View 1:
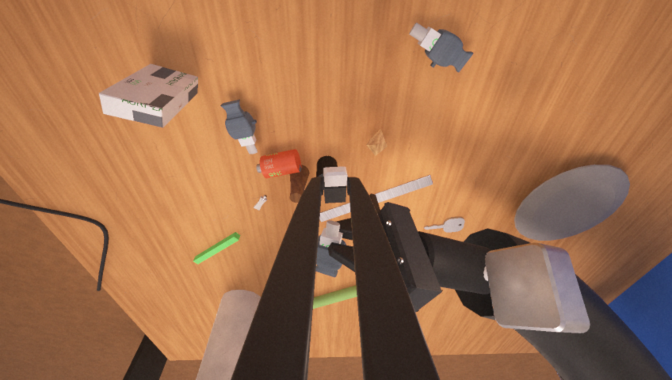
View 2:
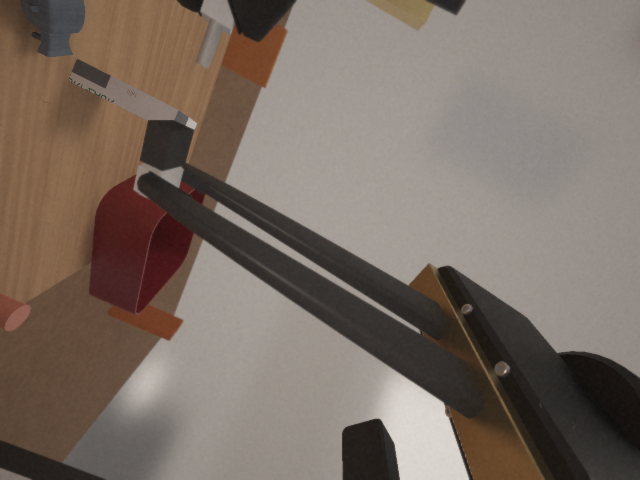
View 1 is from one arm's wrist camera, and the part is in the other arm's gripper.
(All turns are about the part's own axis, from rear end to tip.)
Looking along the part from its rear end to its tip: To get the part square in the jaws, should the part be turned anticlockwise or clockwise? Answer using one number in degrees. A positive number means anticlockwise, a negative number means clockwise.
-22
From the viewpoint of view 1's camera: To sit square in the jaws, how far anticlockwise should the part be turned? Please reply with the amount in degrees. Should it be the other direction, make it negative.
+22
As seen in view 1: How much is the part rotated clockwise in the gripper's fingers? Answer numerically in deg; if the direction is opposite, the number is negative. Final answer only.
+22
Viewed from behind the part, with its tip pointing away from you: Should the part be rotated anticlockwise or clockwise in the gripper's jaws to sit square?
clockwise
